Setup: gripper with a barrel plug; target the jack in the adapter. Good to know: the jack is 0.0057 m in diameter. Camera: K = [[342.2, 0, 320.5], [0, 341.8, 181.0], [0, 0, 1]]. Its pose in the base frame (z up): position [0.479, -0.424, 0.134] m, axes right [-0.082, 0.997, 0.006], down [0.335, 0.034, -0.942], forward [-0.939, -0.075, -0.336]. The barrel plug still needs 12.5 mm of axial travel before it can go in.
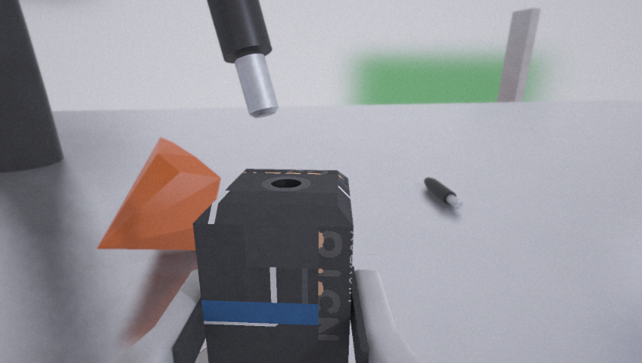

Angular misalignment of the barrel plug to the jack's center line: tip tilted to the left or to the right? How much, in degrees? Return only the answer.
Right, 14°
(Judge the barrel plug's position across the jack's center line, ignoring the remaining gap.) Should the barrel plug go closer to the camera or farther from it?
Closer
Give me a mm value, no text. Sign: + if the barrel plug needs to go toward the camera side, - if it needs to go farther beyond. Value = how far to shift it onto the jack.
2.0
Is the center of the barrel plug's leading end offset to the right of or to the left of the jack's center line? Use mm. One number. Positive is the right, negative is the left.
-3.5
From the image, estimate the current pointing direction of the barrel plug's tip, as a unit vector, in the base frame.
[0.20, 0.28, -0.94]
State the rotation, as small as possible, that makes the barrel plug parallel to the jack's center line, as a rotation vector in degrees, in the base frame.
[-16, 10, -1]
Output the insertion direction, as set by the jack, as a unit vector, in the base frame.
[0.04, 0.00, -1.00]
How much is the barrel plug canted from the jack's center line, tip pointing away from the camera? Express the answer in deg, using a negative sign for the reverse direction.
-13
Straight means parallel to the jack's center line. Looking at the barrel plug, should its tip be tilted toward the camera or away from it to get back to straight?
away
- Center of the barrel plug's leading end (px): (265, 115)
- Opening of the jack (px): (286, 183)
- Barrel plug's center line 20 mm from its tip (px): (233, 3)
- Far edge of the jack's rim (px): (285, 179)
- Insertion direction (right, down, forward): [-0.01, 0.96, 0.30]
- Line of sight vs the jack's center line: 72°
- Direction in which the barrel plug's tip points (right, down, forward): [0.26, 0.96, 0.10]
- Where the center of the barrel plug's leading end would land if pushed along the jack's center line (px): (267, 181)
